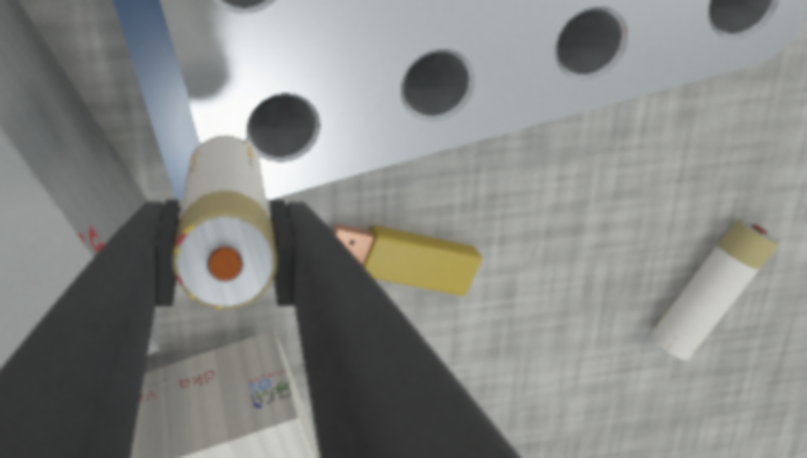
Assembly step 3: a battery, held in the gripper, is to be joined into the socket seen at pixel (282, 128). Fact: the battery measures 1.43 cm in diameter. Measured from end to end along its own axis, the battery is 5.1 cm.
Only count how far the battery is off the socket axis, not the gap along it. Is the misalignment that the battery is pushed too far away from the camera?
No
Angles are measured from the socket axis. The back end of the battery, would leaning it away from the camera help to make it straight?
Yes
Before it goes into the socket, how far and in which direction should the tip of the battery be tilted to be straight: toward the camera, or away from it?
13° toward the camera
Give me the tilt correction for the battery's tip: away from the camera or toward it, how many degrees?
Toward the camera, 13°
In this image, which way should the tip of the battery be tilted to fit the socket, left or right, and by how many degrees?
Left, 2 degrees
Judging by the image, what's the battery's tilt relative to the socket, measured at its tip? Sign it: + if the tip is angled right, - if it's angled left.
2°
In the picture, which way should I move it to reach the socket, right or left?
right
